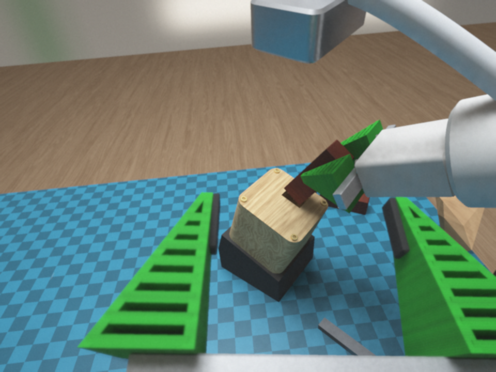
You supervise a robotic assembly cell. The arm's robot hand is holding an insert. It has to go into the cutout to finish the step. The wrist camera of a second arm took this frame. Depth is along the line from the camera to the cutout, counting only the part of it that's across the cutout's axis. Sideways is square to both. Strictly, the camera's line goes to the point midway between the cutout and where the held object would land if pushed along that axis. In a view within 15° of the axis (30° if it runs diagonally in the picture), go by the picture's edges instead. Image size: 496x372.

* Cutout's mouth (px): (296, 195)
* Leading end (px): (296, 191)
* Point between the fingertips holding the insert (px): (313, 168)
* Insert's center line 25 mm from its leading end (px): (313, 176)
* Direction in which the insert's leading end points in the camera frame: [-0.46, 0.50, 0.73]
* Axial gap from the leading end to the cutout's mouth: 4.7 mm
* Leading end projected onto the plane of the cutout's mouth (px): (294, 195)
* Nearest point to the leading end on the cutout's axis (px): (297, 192)
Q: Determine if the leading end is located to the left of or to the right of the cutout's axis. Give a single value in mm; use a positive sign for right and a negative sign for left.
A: -1.3
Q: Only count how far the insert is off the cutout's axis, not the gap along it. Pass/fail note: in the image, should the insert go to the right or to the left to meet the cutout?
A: To the right
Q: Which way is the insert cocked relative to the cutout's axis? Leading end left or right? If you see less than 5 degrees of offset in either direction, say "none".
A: Left
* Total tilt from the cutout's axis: 18 degrees
